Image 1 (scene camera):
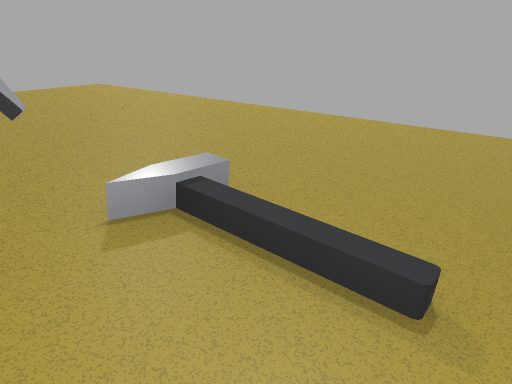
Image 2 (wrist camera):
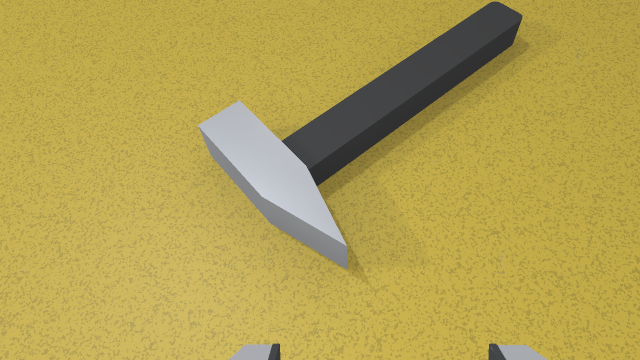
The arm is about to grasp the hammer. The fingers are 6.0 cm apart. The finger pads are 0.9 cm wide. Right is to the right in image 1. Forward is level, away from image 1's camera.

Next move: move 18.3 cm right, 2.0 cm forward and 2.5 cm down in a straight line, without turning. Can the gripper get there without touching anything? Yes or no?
Yes
